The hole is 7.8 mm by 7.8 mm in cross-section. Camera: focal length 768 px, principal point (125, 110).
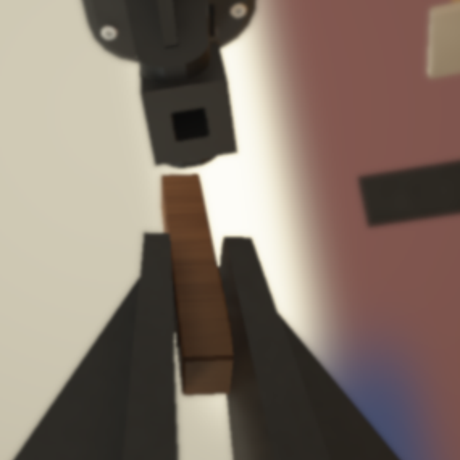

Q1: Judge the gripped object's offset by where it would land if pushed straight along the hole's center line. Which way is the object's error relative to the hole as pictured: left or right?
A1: Left
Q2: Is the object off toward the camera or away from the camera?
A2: toward the camera
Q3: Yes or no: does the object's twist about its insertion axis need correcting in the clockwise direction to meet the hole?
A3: No
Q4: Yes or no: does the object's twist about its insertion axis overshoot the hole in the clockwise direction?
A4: Yes
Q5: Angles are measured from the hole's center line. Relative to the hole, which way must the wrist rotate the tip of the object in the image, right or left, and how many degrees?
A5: Right, 2 degrees
